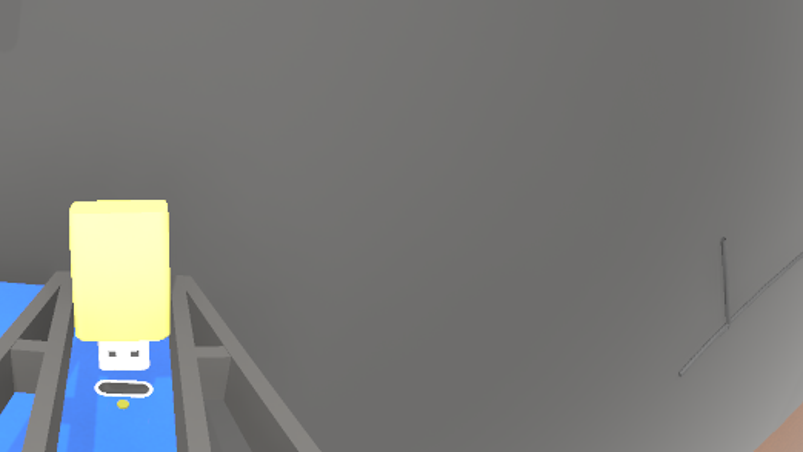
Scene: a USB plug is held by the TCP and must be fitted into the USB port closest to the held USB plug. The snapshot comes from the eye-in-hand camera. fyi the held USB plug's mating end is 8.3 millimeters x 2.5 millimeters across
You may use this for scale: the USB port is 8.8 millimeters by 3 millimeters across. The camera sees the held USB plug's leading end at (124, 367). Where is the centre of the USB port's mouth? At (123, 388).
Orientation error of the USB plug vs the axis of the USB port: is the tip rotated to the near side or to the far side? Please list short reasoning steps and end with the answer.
If it were straight, the USB plug would be seen about 49° from end-on
It's seen about 60° from end-on
Its tail end leans 60 - 49 = 11° to the far side, so its tip points to the near side
=> near side
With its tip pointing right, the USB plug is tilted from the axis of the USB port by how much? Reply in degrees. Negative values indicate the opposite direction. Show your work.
Tip at (124, 367)
20 mm back along its center line: (120, 256)
If it were straight, that would be at (128, 266)
The difference has a component of 8.6 px left
At about 6.62 px/mm, that's 8.6 / 6.62 = 1.3 mm
Its tail end leans asin(1.3 / 20) = 4° that way, so its tip points right
=> 4
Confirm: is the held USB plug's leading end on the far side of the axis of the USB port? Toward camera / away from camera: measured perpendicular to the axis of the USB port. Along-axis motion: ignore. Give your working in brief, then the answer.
Tip at (124, 367), USB port at (123, 388)
Gap along the axis ≈ 6.4 mm
Pushed straight in, it lands at (123, 394)
Its miss has a component of 6.1 px to the near side
Scale that way ≈ 3.84 px/mm
Offset = 6.1 / 3.84 = 1.6 mm
=> no
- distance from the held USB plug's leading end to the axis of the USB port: 1.6 mm
